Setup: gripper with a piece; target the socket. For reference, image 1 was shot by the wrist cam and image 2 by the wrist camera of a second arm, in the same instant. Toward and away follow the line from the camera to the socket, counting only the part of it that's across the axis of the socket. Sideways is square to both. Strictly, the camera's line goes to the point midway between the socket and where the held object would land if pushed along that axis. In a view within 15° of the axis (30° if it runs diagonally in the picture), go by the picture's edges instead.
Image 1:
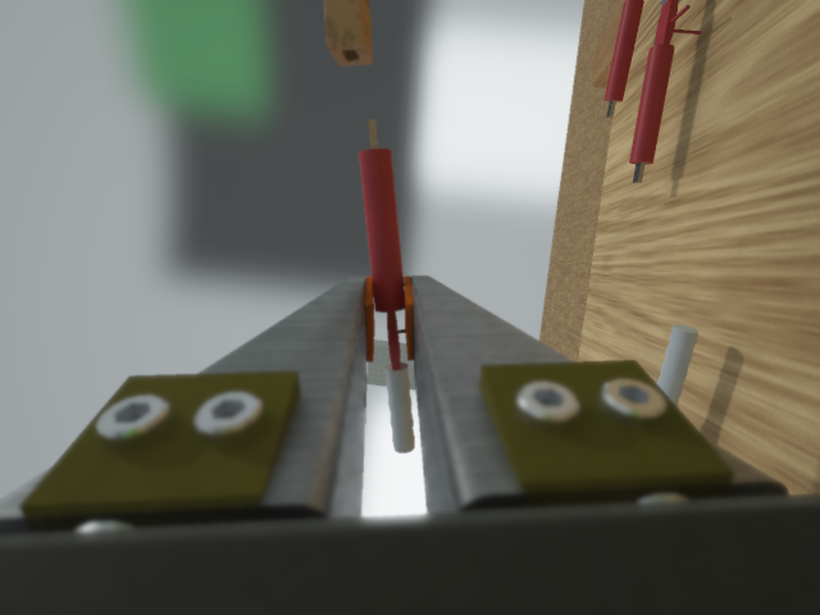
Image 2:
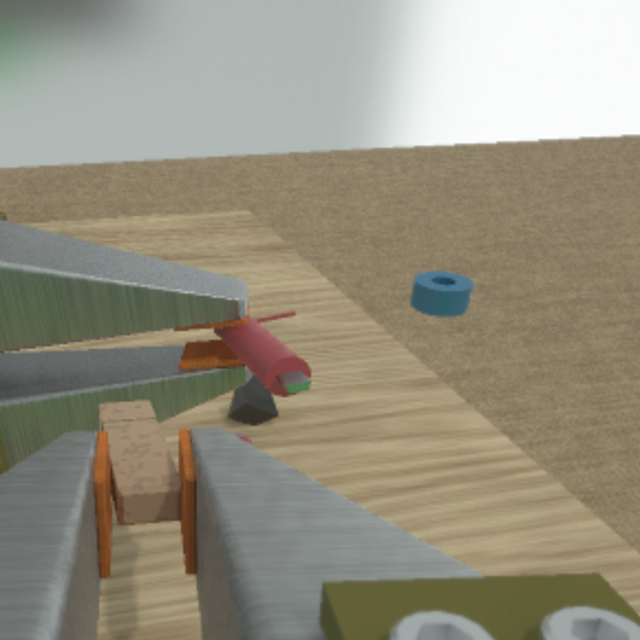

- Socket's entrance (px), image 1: (351, 55)
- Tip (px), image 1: (372, 121)
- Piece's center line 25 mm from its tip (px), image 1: (383, 241)
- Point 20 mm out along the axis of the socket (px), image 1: (359, 194)
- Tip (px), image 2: (299, 387)
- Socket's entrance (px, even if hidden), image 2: (124, 417)
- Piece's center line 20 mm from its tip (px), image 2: (266, 356)
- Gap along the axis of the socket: 2.9 mm
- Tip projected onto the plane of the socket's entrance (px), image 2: (305, 393)
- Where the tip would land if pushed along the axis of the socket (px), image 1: (371, 107)
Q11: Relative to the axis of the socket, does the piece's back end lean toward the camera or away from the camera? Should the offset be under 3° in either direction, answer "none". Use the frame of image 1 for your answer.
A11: none
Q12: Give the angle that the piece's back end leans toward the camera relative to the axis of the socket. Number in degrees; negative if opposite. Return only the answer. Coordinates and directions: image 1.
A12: 0.6
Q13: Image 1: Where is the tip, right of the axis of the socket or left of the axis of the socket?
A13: Right
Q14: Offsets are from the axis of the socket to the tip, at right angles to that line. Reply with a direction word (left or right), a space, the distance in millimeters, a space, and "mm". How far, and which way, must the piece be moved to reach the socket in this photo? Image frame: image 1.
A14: left 3.0 mm
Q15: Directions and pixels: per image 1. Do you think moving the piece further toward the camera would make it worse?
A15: No
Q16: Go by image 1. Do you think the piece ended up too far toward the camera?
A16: No
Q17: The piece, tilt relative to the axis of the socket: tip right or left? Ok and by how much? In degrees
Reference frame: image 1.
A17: Left, 2.8°
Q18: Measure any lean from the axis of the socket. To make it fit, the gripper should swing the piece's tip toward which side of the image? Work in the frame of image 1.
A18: Right
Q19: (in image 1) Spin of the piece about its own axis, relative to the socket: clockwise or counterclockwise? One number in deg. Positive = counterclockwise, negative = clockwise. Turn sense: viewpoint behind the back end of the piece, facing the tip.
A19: -7.5
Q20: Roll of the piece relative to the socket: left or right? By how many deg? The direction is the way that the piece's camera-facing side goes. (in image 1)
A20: Right, 7.5°
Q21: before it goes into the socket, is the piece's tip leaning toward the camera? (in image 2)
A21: yes
